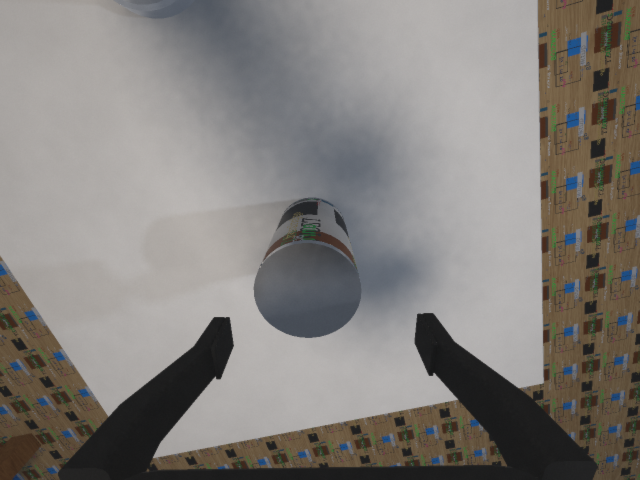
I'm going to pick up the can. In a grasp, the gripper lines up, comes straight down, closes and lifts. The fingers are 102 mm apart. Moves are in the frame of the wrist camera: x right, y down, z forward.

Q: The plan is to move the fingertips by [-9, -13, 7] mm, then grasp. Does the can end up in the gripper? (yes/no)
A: no

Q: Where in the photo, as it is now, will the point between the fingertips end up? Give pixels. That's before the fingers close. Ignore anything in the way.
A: [307, 303]

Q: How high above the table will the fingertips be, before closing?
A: 133 mm

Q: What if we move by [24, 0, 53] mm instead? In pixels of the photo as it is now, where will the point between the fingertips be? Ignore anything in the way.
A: [355, 308]

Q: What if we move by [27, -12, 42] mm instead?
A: [361, 294]

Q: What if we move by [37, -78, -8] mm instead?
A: [393, 188]

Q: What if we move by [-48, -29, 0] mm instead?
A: [236, 278]

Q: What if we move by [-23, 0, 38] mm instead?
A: [289, 313]

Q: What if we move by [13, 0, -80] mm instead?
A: [369, 408]

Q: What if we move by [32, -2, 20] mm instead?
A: [374, 316]

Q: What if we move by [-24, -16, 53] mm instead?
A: [290, 287]
